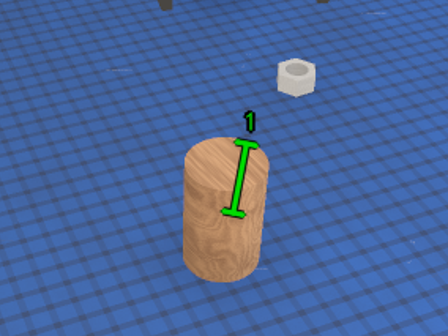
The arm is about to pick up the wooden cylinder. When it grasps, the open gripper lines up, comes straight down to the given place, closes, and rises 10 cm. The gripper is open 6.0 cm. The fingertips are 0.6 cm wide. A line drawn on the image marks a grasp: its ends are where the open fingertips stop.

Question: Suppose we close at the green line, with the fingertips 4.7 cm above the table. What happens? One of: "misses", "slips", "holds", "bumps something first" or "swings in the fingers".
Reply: bumps something first
